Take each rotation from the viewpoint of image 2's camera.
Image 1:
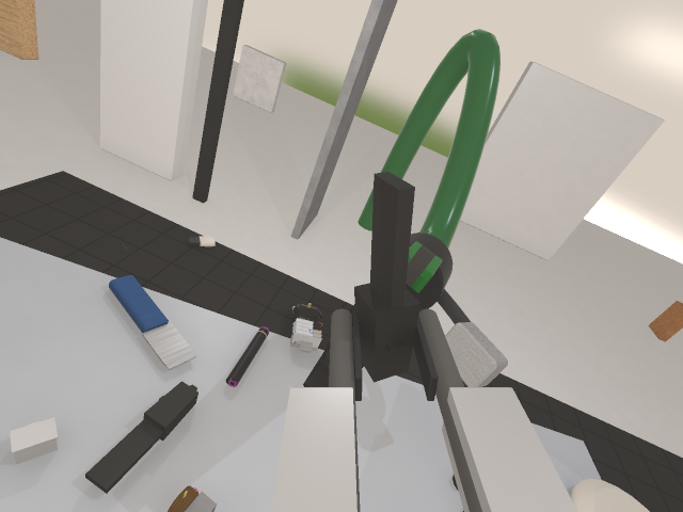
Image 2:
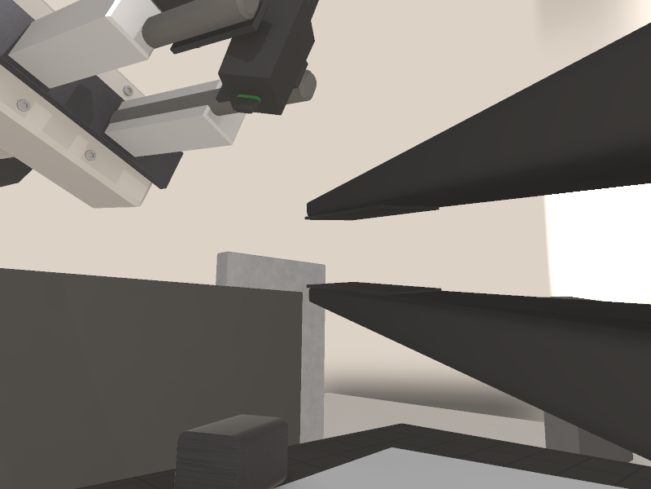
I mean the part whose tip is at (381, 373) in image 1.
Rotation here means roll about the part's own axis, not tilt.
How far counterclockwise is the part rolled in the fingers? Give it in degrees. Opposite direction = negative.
-22
